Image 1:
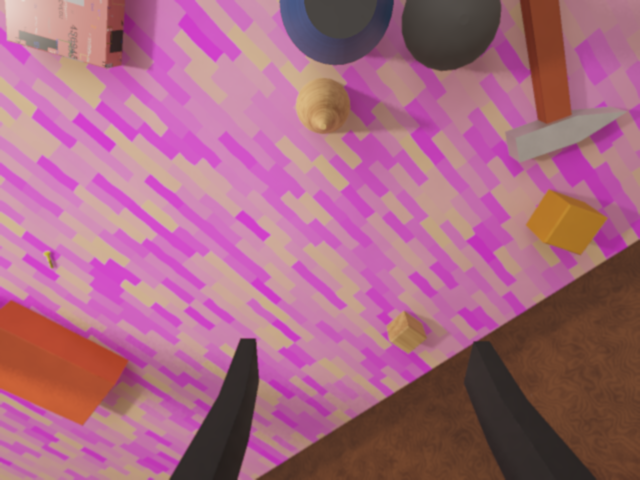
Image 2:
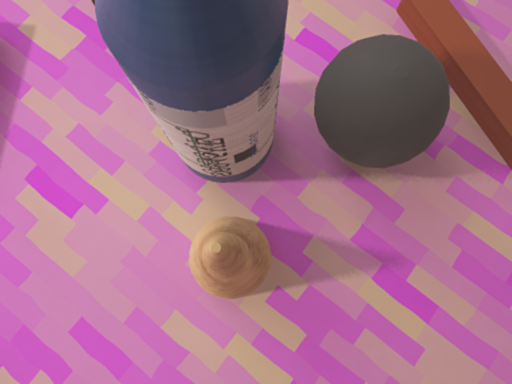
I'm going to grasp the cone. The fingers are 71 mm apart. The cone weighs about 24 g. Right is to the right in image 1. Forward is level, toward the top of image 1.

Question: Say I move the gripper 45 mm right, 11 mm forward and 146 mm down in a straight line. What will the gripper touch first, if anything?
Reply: Nothing
